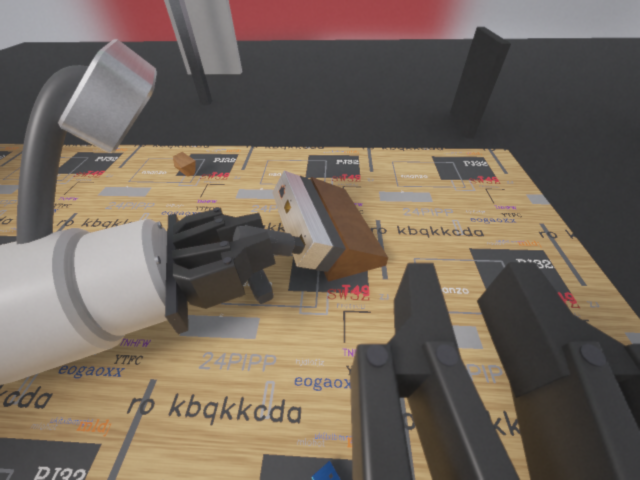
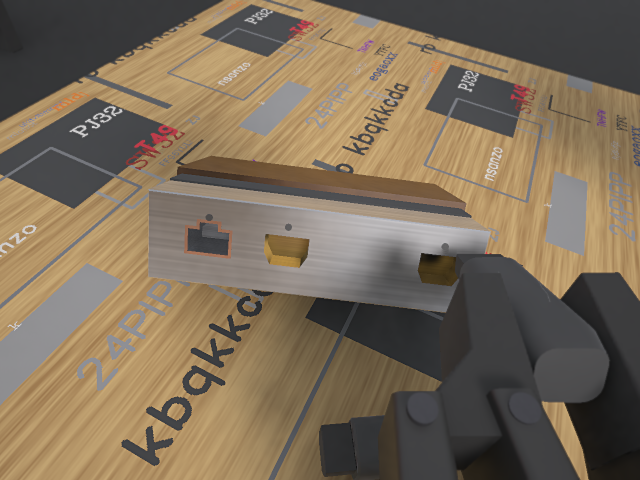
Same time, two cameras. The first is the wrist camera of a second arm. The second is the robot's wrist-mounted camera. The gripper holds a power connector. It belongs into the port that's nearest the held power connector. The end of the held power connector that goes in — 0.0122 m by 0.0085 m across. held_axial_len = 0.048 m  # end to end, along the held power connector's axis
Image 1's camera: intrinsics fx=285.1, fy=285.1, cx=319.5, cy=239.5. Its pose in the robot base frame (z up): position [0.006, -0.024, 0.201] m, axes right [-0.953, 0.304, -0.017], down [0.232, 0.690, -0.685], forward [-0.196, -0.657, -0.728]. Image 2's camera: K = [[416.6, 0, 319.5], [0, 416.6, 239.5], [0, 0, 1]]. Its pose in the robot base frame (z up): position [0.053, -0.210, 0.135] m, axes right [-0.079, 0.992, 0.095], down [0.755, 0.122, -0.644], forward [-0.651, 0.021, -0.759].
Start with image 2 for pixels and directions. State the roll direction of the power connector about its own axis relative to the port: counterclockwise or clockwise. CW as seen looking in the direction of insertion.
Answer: counterclockwise

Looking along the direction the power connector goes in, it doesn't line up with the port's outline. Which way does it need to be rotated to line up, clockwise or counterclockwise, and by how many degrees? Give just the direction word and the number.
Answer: clockwise 7.7

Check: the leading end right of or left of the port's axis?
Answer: right

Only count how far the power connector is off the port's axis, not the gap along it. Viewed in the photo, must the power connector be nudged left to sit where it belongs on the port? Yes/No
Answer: Yes

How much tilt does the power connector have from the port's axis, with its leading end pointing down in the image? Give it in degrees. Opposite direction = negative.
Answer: -2.7

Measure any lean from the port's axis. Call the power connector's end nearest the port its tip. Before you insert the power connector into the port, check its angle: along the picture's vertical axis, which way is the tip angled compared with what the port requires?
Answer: Up

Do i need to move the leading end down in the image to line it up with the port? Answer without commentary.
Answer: yes

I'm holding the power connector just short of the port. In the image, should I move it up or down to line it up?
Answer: down

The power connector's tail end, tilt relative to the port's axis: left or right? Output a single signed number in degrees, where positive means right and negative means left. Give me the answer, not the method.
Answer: -0.3

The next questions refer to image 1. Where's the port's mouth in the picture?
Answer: [300, 243]

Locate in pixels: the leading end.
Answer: [300, 246]

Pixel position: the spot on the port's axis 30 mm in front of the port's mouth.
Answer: [265, 235]

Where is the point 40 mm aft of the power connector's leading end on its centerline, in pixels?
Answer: [247, 238]

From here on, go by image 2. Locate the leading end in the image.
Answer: [476, 268]

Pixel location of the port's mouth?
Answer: [439, 270]

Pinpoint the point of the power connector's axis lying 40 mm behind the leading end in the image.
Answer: [547, 350]

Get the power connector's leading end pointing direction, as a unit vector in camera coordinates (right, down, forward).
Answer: [0.02, -0.33, 0.95]

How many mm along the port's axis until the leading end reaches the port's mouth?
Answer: 5.0 mm

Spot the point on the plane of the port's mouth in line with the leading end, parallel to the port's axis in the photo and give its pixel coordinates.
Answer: [470, 262]

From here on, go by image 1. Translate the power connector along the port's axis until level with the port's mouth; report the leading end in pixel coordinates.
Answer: [305, 247]

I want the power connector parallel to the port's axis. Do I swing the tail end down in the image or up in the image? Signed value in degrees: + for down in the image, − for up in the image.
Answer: -2.1

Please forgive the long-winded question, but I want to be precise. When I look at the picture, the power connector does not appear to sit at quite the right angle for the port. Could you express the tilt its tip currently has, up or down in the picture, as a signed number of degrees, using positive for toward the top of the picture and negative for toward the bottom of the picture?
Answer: +2.1°
